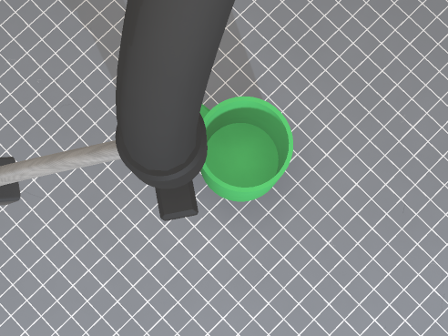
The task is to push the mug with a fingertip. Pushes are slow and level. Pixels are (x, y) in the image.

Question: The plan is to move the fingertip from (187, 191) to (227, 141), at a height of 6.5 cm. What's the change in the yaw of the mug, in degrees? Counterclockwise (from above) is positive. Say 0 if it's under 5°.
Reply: -29
